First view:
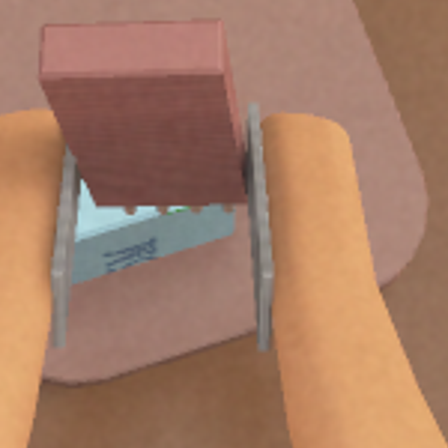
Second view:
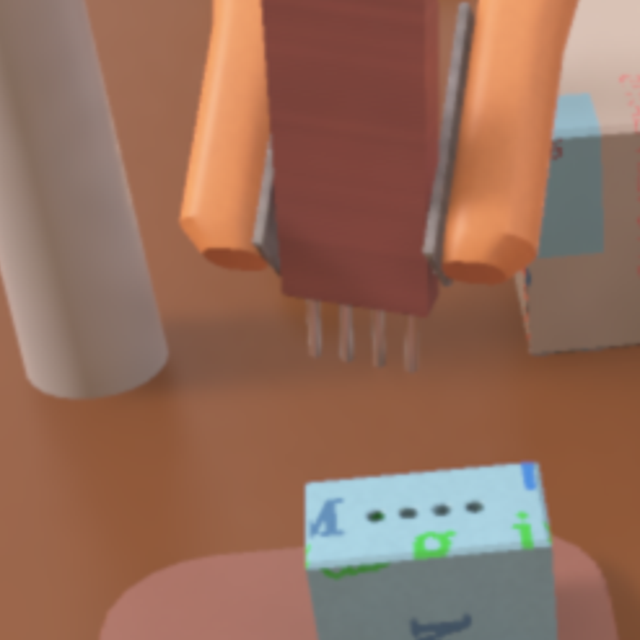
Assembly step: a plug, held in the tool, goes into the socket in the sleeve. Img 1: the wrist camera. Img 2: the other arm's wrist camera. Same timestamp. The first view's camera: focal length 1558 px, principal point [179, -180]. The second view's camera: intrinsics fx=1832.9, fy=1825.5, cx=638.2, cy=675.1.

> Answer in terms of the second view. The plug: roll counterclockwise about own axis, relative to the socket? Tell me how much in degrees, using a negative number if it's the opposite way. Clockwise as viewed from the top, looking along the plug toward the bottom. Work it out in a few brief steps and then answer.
Across its bottom, its midline runs from [310, 352] to [417, 369]
Matched to the socket, that would run from [308, 362] to [419, 360]
So it's rolled about 18° clockwise
Final answer: -18
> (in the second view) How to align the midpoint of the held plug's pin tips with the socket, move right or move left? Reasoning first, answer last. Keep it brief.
Bottom at [363, 361], socket at [425, 510]
Gap along the axis ≈ 8.8 mm
Pushed straight in, it lands at [376, 455]
Its miss has a component of 41.9 px left
Scale that way ≈ 12.77 px/mm
Offset = 41.9 / 12.77 = 3.3 mm
Final answer: Right
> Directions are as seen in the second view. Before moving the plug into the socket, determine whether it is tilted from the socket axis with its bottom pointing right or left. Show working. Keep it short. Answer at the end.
Bottom at [363, 361]
20 mm back along its center line: [354, 120]
If it were straight, that would be at [331, 116]
The difference has a component of 22.8 px right
At about 14.44 px/mm, that's 22.8 / 14.44 = 1.6 mm
Its top leans asin(1.6 / 20) = 5° that way, so its bottom points left
Final answer: Left
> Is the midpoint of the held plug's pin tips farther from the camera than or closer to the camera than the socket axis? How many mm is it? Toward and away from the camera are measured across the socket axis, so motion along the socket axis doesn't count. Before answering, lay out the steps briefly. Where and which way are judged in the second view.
The second view: bottom at [363, 361], socket at [425, 510]
The first view: bottom at [179, 208], socket at [111, 161]
Let g be the gap along the axis, d the offset away from the second view's camera, and s the offset to the right in the second view
s ≈ -3.3 mm
In the second view it looks 12.0 mm out along the axis: 0.8 g + 0.59 d + 0.01 s = 12.0
In the first view it looks -4.2 mm out along the axis: 0.32 g - 0.93 d - 0.17 s = -4.2
Solving: g = 9.0 mm, d = 8.2 mm
Final answer: Farther, 8.2 mm
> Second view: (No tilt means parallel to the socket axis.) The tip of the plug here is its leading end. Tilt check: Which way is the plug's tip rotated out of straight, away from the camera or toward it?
The tip is rotated 2° away from the camera.
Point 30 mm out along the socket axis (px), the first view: [91, 16]
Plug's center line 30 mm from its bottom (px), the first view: [132, 54]
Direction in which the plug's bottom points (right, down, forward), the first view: [0.10, 0.52, 0.85]
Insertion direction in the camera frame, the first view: [0.01, 0.52, 0.86]
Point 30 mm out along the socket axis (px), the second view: [384, 148]
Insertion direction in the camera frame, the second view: [0.01, 0.74, 0.67]
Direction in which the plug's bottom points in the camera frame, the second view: [-0.07, 0.73, 0.68]
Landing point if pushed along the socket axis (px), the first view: [180, 240]
